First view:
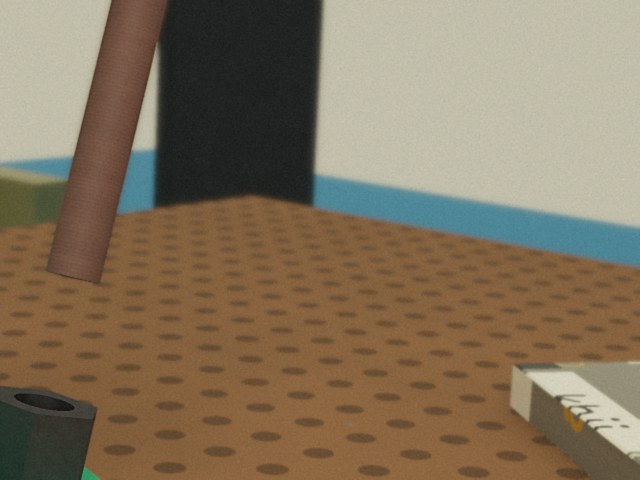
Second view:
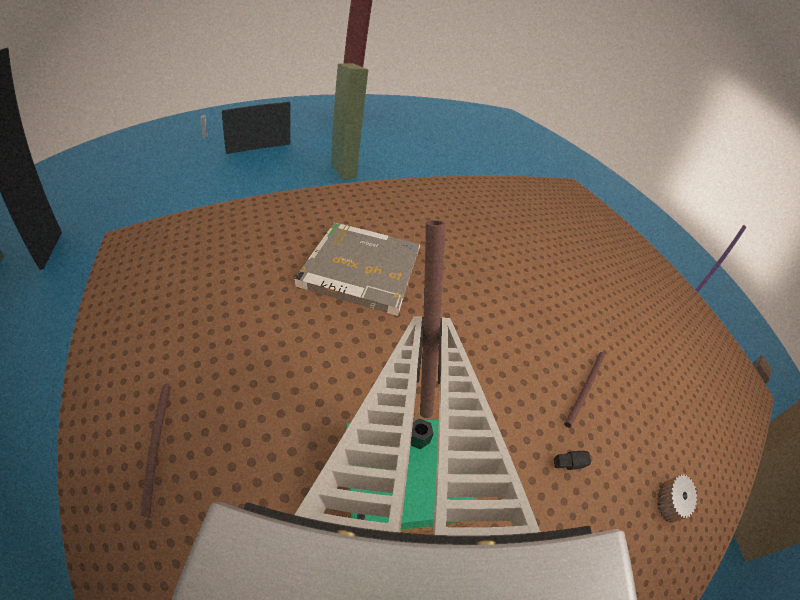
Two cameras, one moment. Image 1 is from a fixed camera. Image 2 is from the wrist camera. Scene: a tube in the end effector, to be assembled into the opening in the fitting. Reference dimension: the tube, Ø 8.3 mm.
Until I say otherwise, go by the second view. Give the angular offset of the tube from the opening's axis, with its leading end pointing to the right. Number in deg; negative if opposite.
8
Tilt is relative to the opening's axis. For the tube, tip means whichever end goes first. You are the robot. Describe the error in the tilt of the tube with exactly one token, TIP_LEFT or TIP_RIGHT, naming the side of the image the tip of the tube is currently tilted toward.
TIP_RIGHT
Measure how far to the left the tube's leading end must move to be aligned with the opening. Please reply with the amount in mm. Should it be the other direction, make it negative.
-0.1
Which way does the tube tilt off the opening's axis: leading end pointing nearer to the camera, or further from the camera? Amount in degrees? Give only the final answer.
1 deg nearer
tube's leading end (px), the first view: [72, 277]
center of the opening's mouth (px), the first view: [44, 402]
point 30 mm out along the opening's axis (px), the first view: [88, 207]
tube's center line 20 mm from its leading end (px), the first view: [103, 148]
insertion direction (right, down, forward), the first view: [-0.23, 0.97, 0.06]
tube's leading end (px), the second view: [426, 413]
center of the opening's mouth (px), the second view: [421, 429]
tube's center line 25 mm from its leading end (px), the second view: [428, 386]
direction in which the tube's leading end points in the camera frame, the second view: [0.02, 0.85, 0.53]
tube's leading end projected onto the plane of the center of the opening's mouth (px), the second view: [421, 429]
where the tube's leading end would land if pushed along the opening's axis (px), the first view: [44, 401]
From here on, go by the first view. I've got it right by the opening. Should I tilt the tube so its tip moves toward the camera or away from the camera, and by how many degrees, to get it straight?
Tip away from the camera, 8°
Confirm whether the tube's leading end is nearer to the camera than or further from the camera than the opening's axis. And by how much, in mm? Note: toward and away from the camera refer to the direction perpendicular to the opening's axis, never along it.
0.1 mm further
